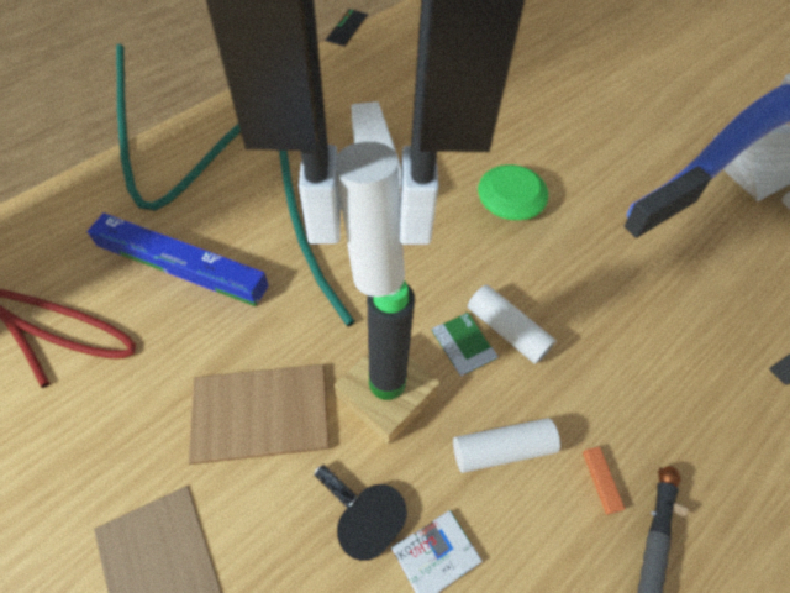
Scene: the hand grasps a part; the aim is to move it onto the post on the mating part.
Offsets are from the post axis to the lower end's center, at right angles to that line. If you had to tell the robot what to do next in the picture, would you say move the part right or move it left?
I'd say move it right.
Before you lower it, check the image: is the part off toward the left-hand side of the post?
Yes
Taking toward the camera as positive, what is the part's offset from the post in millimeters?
7 mm
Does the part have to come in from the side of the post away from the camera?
No
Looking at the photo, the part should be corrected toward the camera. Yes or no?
No
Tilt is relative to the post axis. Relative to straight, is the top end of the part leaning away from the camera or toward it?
It leans 6 degrees away from the camera.
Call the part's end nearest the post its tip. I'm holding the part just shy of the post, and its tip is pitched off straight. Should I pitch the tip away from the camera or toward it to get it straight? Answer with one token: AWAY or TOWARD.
AWAY
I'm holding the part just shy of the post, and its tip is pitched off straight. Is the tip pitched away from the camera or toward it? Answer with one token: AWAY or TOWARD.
TOWARD
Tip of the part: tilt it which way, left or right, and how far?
5° to the left
